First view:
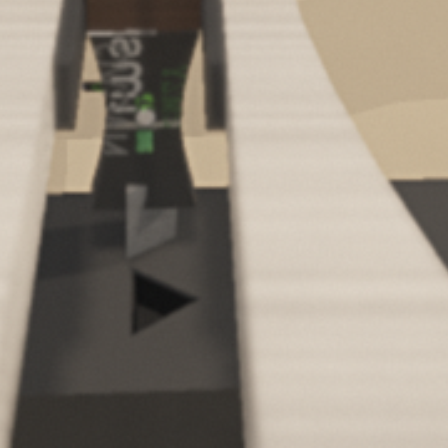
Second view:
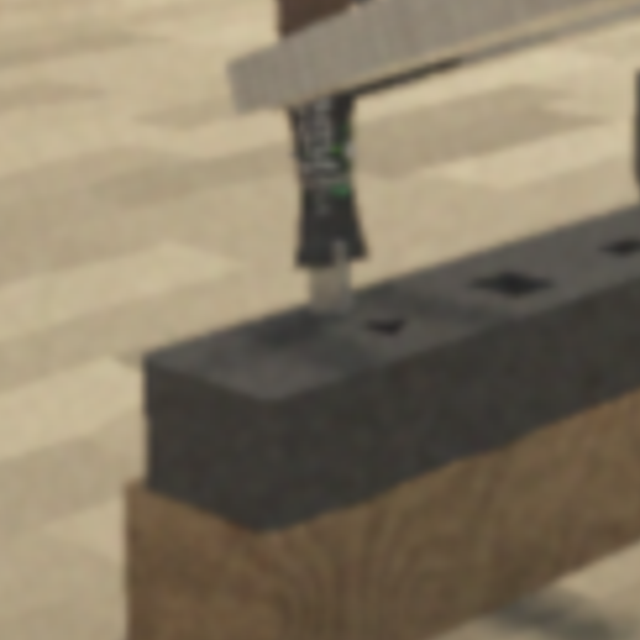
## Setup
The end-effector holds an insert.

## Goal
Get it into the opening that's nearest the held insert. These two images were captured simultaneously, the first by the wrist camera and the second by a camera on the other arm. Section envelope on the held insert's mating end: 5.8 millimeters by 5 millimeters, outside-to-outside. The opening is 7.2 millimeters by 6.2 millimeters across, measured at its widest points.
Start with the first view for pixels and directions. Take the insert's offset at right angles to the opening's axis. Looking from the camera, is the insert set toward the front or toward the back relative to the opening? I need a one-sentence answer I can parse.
It is set toward the back.

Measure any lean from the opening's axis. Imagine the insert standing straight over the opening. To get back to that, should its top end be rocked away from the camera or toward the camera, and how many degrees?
Toward the camera, 9 degrees.

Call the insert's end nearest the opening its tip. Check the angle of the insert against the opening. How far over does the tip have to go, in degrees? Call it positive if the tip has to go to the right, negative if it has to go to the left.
+5°
